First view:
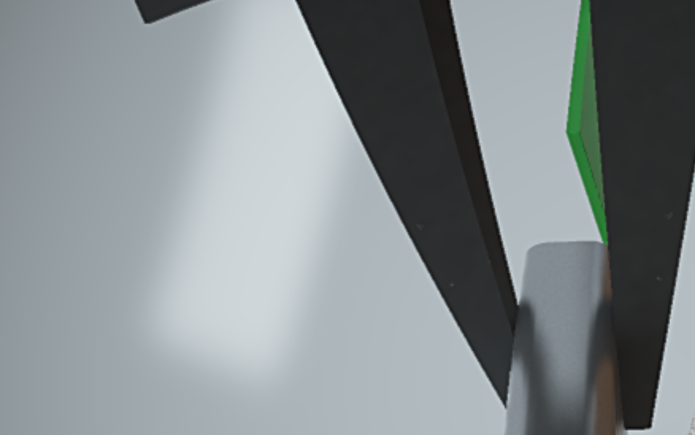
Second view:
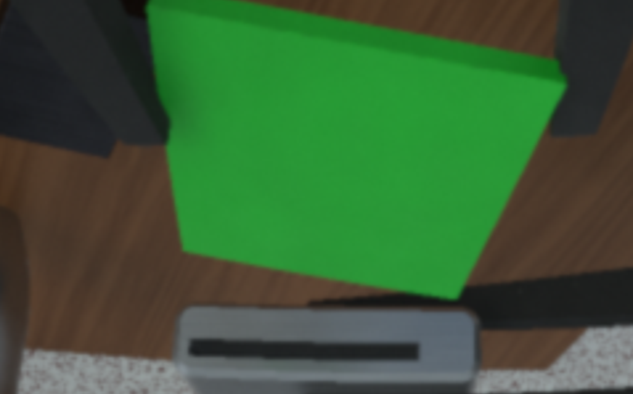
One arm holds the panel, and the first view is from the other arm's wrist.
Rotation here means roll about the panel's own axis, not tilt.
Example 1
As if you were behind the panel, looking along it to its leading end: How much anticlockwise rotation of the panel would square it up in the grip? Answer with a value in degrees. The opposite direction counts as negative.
7
